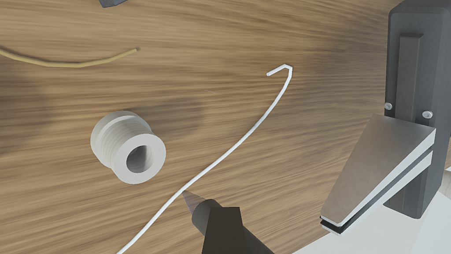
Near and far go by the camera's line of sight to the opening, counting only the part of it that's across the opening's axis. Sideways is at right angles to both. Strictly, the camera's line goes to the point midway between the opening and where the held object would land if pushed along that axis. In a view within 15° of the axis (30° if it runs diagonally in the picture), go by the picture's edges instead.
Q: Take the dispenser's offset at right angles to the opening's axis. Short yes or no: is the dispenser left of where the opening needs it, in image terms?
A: No

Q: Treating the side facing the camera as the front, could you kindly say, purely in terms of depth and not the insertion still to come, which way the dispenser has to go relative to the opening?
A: Toward the front

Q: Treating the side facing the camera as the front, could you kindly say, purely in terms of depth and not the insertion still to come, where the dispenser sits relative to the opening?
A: Behind it

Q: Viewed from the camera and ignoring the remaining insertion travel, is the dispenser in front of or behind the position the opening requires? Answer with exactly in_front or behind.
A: behind
